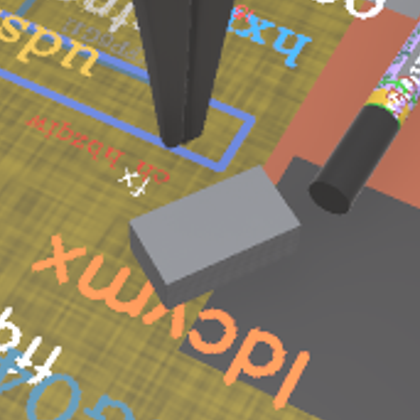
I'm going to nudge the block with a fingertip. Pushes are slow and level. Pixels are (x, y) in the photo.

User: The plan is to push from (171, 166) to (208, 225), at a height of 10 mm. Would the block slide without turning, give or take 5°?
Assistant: Yes
